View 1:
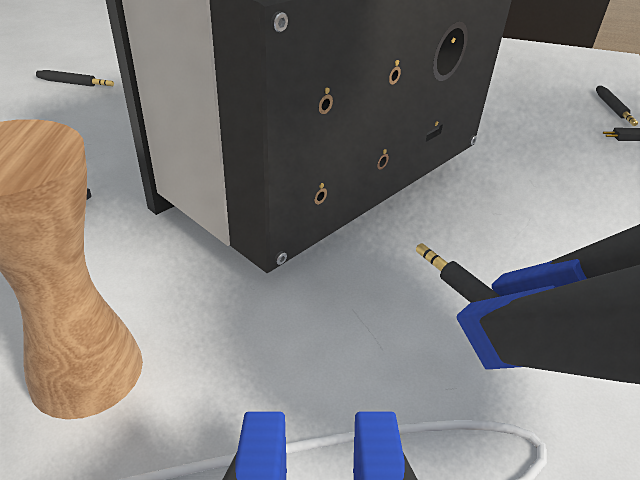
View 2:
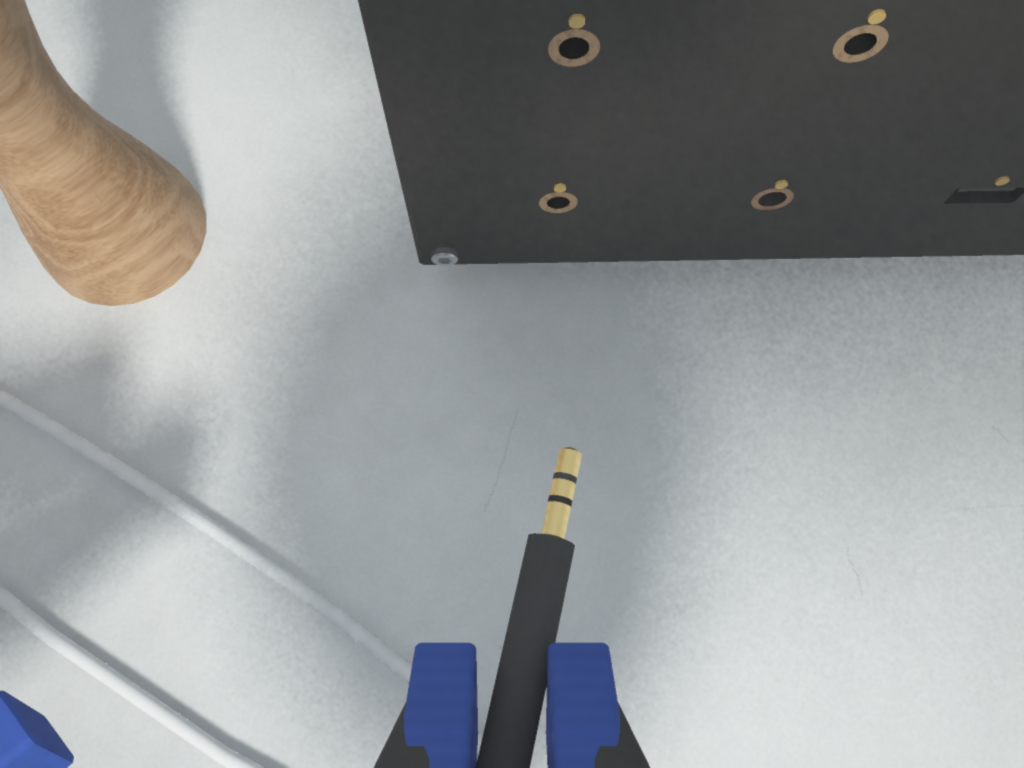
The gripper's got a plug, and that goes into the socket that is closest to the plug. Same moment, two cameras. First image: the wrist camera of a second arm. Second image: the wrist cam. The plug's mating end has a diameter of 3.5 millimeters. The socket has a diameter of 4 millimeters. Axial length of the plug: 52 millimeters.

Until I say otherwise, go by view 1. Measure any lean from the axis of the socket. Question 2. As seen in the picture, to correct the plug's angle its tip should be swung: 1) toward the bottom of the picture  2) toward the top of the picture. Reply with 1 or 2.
1
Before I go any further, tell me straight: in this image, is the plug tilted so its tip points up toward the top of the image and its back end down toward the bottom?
Yes
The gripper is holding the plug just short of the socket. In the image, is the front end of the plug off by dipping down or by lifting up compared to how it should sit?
up
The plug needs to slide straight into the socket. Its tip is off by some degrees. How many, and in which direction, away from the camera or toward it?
13.4 degrees, away from the camera.
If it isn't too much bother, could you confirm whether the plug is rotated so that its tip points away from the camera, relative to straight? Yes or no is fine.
Yes
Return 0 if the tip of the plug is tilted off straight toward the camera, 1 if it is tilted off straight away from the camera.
1
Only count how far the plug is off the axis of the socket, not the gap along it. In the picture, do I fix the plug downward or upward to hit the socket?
Fix it downward in the picture.
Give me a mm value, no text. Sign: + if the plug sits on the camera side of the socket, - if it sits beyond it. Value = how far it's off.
1.9
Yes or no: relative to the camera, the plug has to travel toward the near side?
No
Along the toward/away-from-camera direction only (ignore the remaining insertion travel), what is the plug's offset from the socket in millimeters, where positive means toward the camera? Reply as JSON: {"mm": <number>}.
{"mm": 1.9}
